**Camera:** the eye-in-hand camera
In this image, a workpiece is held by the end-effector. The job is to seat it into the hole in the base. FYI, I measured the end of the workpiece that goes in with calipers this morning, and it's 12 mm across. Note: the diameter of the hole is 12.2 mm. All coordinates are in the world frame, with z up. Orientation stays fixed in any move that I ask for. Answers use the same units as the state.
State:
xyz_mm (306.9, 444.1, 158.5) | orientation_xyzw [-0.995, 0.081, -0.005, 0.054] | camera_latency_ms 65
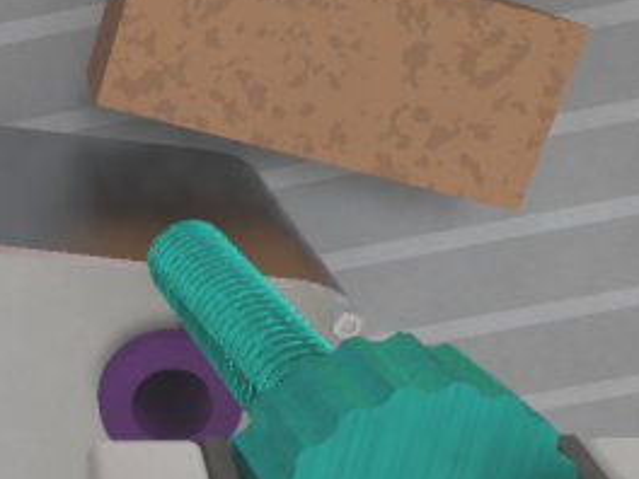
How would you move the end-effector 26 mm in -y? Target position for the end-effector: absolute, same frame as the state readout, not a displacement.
(306.9, 418.1, 158.5)
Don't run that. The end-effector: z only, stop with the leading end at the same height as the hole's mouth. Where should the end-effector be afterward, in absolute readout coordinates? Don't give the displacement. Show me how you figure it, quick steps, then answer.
Now at (306.9, 444.1, 158.5)
Move by (0.0, 0.0, -2.9)
x: 306.9 + 0.0 = 306.9
y: 444.1 + 0.0 = 444.1
z: 158.5 - 2.9 = 155.6
So: (306.9, 444.1, 155.6)
